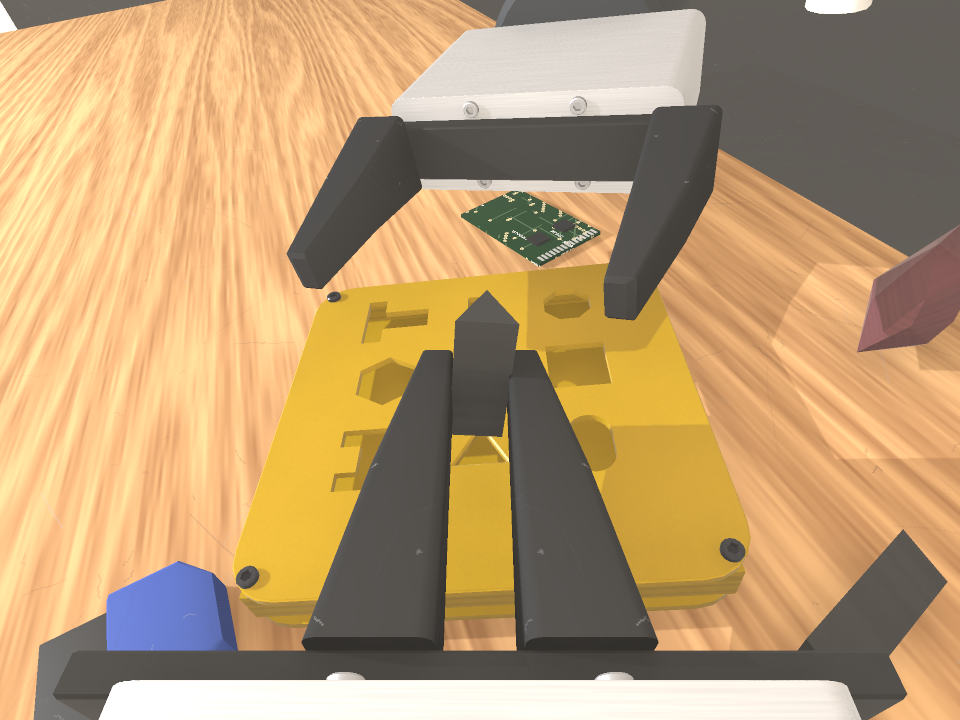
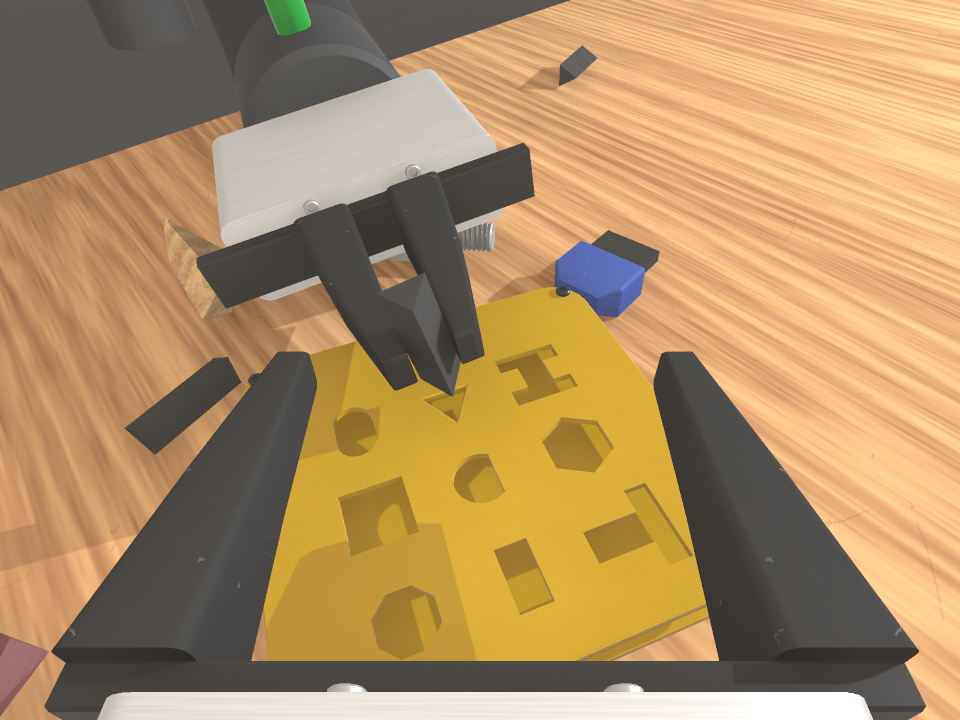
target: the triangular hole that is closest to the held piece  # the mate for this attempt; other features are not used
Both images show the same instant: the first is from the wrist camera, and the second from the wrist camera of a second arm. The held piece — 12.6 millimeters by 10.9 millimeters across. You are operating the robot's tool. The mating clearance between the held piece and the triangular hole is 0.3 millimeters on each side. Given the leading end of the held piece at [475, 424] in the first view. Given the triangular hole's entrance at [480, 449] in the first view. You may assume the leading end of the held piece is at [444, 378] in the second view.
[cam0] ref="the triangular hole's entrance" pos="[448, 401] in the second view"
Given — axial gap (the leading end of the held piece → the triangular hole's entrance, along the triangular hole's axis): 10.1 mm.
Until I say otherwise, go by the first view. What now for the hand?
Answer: Swing the held piece's top 11° to the left, pivoting on its leading end. Then guide it straight in.
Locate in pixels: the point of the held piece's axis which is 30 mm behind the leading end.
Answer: [485, 328]
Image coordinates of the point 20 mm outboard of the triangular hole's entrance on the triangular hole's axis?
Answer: [470, 396]
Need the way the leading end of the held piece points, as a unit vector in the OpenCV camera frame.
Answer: [-0.07, 0.73, 0.68]
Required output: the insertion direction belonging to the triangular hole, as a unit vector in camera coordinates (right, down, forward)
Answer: [0.12, 0.72, 0.69]
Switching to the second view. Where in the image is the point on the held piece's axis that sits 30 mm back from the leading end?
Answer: [410, 305]
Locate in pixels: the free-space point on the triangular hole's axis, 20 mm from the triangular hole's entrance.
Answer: [440, 353]
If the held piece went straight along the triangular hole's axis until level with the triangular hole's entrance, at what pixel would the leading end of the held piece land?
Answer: [448, 401]
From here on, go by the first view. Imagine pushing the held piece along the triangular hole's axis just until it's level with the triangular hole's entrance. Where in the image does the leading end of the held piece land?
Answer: [480, 449]
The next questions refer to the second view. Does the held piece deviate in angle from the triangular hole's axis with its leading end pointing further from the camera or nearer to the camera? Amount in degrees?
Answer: further, 3°
